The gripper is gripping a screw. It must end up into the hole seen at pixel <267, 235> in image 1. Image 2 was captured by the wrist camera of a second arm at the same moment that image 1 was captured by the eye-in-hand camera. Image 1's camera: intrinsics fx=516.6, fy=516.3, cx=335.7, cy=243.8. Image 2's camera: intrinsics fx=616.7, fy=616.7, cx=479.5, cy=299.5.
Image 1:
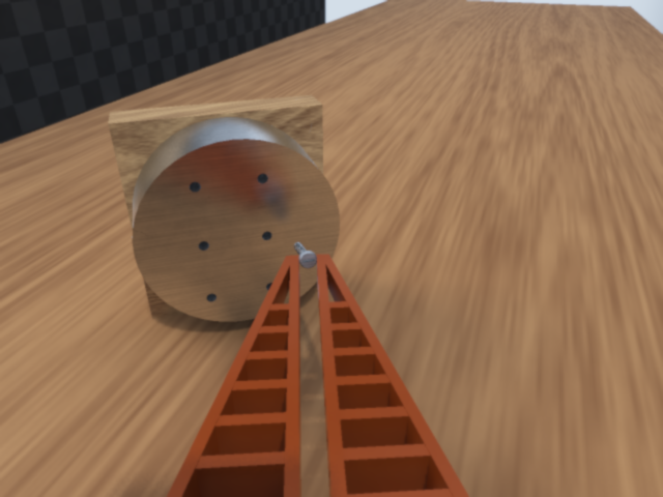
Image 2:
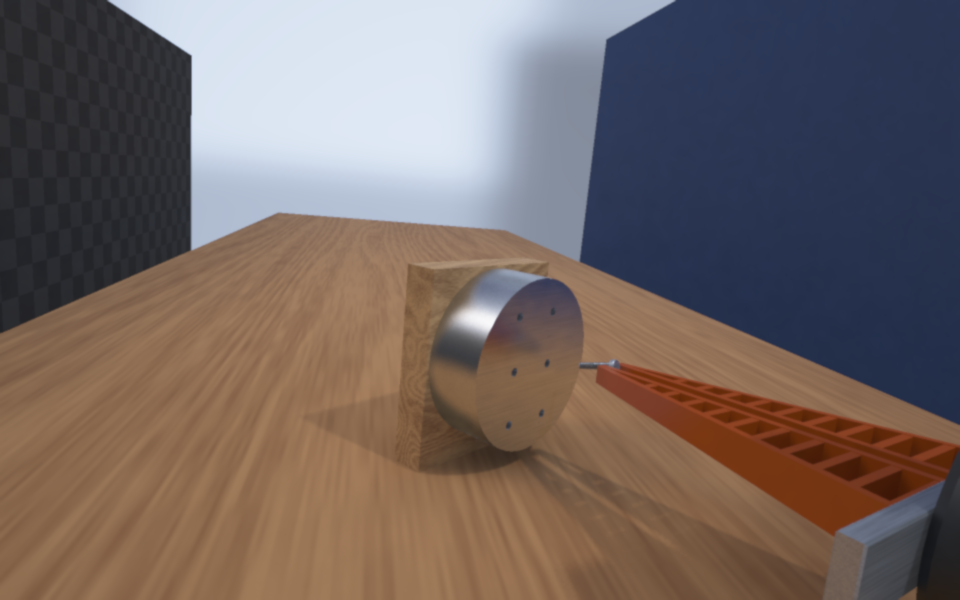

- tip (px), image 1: (297, 246)
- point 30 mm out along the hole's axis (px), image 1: (286, 280)
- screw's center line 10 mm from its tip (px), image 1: (303, 253)
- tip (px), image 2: (580, 365)
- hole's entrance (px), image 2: (547, 363)
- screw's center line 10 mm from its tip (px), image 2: (600, 366)
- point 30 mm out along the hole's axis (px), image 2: (608, 382)
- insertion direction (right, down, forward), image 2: [-0.74, -0.19, 0.64]
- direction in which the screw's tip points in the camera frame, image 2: [-0.71, 0.06, 0.70]
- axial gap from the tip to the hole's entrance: 11.5 mm
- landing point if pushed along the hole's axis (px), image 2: (558, 359)
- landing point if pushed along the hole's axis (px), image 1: (289, 231)
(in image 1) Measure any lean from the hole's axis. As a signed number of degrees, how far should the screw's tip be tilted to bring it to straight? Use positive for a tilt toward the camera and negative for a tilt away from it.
+15°
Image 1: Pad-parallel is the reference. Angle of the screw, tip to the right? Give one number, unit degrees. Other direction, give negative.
-12
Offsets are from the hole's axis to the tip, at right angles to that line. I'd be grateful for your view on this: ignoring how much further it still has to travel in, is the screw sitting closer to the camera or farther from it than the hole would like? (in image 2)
farther
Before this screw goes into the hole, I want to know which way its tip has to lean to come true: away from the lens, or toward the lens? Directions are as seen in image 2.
Toward the lens
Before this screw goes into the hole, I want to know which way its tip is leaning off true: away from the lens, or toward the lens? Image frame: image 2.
Away from the lens
